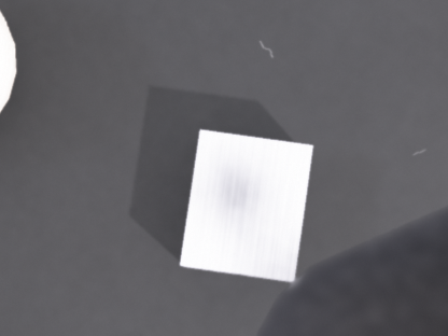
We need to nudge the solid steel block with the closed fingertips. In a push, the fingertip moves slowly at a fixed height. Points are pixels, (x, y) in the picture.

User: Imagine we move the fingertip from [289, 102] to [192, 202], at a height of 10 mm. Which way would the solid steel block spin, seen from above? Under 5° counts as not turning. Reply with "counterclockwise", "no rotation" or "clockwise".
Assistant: counterclockwise
